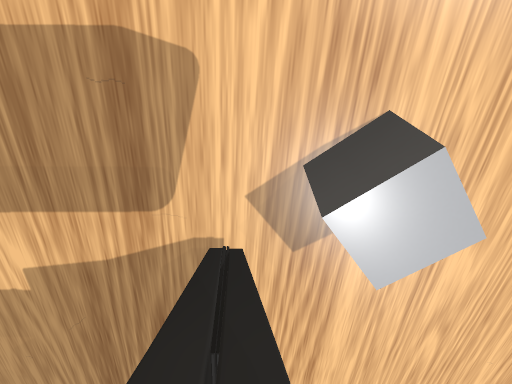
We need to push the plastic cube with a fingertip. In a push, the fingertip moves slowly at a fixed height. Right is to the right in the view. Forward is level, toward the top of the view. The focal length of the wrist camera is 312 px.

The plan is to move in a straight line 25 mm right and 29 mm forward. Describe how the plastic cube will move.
It slides, and turns clockwise by about 40° (seen from above).

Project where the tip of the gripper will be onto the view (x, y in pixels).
(330, 172)
